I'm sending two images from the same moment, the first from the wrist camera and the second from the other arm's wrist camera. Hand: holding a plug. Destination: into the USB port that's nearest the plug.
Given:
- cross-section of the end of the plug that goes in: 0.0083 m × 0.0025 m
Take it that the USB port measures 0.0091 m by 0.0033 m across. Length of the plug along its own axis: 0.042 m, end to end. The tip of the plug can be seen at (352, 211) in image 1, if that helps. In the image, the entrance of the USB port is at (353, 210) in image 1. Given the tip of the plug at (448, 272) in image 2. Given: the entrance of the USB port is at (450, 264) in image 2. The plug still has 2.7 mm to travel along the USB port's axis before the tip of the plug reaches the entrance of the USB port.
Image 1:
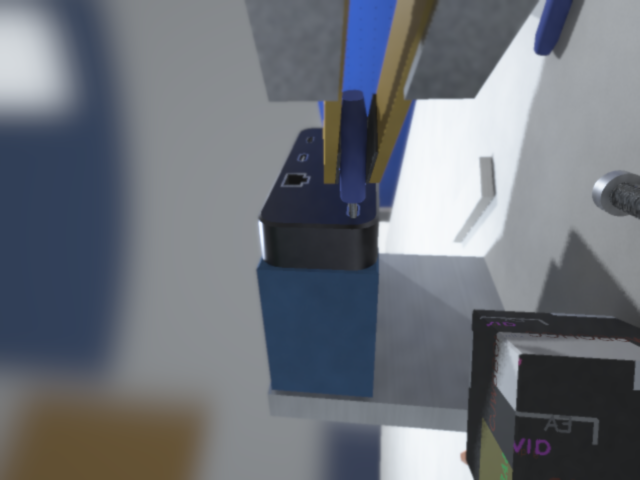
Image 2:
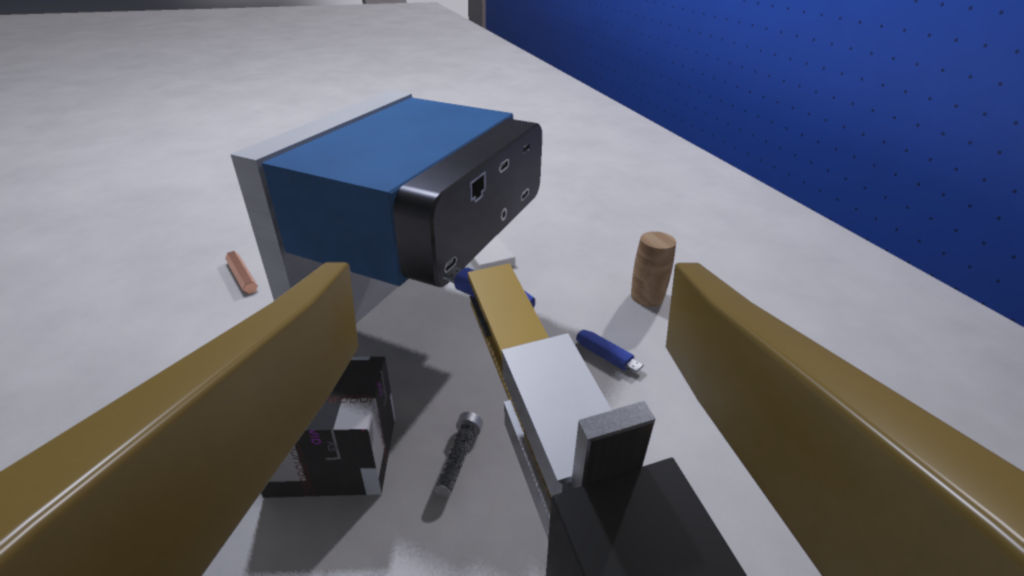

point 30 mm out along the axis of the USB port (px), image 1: (354, 129)
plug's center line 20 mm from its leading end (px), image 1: (352, 161)
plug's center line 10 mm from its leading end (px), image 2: (466, 280)
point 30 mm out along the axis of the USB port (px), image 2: (512, 281)
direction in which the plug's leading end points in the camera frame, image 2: [-0.82, -0.33, 0.46]
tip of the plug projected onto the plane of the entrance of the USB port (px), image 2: (443, 271)
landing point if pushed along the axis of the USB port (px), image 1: (352, 218)

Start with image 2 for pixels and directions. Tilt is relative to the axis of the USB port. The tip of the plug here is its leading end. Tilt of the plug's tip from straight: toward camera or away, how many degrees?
Away, 8°

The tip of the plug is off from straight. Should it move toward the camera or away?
toward

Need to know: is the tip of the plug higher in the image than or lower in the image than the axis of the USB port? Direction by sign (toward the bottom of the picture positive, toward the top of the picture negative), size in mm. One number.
4

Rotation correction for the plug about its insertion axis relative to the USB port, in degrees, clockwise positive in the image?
+6

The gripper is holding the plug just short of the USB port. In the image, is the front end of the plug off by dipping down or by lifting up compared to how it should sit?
up

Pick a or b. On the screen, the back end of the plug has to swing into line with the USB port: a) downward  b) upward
b

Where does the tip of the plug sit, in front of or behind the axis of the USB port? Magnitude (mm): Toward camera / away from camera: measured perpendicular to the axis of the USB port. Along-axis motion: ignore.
5 mm in front

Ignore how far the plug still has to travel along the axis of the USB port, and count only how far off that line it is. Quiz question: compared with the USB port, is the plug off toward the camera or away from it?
Toward it
